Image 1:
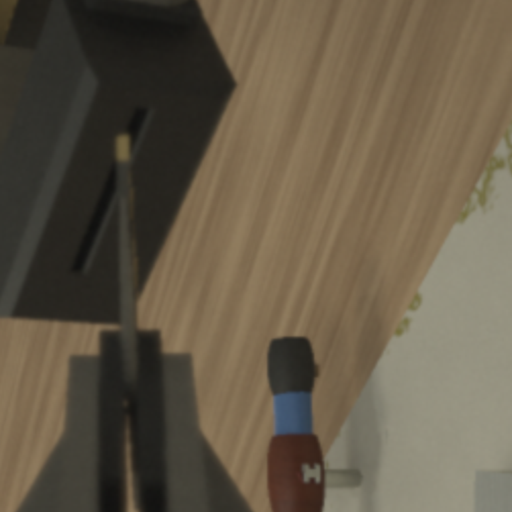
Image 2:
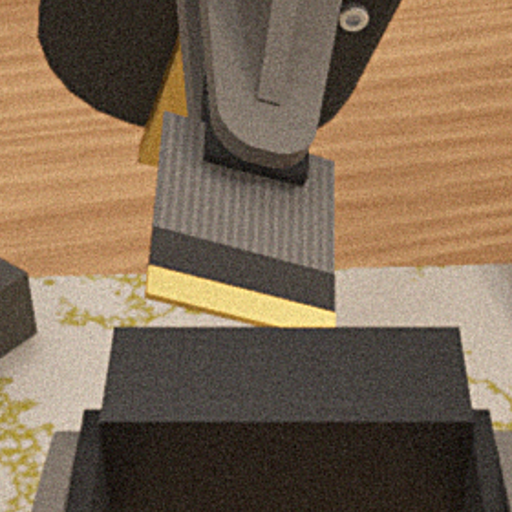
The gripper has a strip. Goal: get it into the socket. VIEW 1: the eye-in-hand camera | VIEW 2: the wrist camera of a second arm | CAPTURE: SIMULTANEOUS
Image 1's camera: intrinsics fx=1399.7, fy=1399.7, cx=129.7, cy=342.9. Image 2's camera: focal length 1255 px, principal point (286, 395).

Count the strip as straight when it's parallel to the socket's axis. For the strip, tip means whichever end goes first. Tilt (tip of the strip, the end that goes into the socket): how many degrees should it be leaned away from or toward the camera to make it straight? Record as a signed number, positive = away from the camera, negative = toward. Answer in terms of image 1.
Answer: -6.8°
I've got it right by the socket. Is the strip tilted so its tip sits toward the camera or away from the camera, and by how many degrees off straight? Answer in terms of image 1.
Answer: Tip away from the camera, 6.8°
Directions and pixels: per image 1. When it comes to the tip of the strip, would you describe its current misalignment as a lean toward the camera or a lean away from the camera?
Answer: Away
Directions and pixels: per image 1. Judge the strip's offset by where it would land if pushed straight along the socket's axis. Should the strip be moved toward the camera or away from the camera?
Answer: away from the camera
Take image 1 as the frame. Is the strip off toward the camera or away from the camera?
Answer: toward the camera
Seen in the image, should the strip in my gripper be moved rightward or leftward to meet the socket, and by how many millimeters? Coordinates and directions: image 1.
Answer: Leftward, 0.8 mm
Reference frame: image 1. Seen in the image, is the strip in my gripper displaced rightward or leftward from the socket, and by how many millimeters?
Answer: Rightward, 0.8 mm
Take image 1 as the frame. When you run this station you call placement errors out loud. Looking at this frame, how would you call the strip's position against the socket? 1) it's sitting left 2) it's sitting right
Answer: 2
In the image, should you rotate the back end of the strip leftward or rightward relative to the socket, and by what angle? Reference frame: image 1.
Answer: Rightward, 11.9°
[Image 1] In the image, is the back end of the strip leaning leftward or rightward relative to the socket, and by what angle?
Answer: Leftward, 11.9°
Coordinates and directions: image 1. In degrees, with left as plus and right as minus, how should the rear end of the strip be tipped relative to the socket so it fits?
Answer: -11.9°
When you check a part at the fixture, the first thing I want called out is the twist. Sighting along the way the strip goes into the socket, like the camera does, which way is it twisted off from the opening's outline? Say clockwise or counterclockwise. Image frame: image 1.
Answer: counterclockwise
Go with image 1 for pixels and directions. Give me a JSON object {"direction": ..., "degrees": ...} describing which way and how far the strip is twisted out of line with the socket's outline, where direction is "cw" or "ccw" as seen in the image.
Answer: {"direction": "ccw", "degrees": 21.6}
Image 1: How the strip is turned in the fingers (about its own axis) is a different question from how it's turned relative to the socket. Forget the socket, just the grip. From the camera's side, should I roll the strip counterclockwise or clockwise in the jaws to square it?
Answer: clockwise
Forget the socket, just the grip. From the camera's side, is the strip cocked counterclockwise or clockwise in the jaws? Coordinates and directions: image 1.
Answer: counterclockwise
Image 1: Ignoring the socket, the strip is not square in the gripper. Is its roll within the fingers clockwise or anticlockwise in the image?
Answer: Anticlockwise
